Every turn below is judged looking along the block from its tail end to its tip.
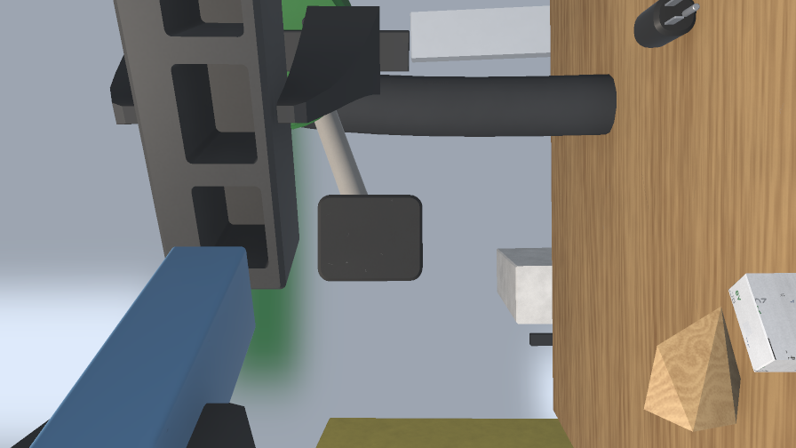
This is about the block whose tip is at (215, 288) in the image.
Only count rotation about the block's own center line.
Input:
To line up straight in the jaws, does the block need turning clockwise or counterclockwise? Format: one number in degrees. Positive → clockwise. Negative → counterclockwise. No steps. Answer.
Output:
0
